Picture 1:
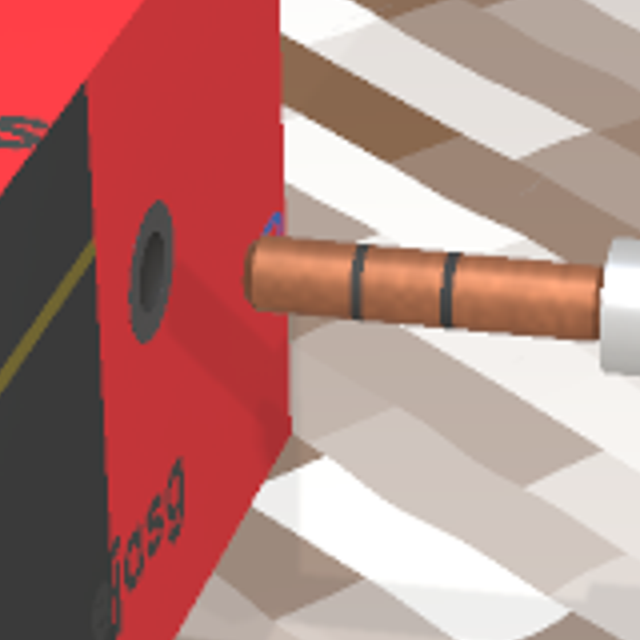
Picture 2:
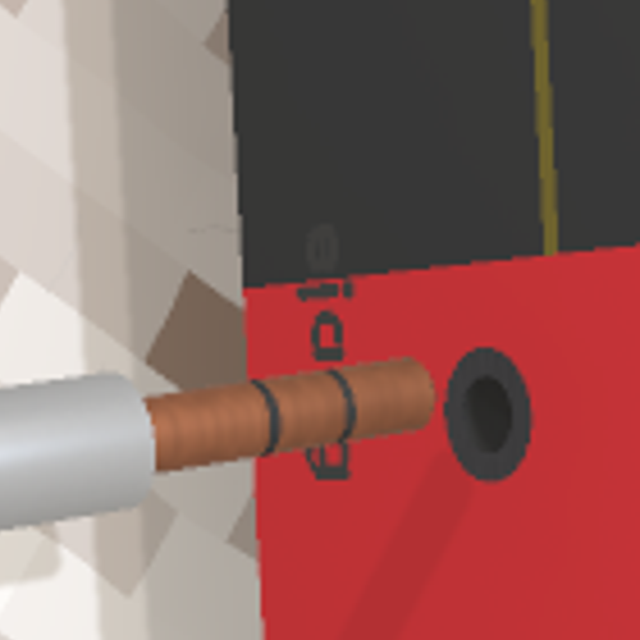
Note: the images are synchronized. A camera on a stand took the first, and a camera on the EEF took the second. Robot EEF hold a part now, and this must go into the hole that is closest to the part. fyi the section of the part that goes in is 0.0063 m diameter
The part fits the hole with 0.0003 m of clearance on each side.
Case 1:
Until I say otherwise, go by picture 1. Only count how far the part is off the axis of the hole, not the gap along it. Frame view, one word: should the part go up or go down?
down
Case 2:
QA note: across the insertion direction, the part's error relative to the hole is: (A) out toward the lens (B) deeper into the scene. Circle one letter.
A
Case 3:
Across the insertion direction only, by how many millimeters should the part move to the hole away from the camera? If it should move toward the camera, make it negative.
+3.4 mm
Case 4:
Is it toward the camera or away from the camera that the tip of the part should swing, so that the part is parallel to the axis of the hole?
Away
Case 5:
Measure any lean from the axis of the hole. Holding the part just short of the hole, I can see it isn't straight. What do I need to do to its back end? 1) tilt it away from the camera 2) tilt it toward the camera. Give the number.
2
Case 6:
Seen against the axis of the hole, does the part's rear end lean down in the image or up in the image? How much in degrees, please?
2.1 deg up
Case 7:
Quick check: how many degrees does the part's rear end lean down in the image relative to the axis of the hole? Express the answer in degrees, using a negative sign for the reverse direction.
-2.1
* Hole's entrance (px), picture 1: [151, 272]
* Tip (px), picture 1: [248, 271]
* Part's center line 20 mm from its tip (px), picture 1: [489, 294]
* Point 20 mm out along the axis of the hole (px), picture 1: [384, 302]
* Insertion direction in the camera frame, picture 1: [-0.99, -0.13, 0.11]
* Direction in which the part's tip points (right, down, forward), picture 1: [-0.99, -0.10, 0.05]
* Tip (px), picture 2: [419, 392]
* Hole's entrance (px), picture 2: [487, 414]
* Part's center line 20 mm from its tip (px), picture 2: [223, 423]
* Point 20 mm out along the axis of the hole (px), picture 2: [297, 428]
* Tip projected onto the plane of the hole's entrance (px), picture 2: [505, 386]
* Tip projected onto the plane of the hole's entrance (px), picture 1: [141, 257]
